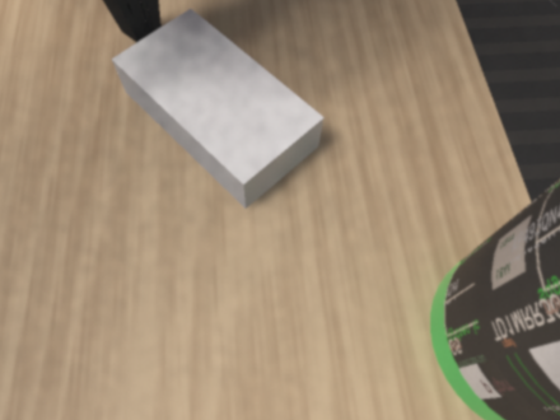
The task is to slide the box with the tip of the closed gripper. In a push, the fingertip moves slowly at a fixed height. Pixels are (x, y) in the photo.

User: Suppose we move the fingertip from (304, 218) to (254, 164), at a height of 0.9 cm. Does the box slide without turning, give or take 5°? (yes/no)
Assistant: yes
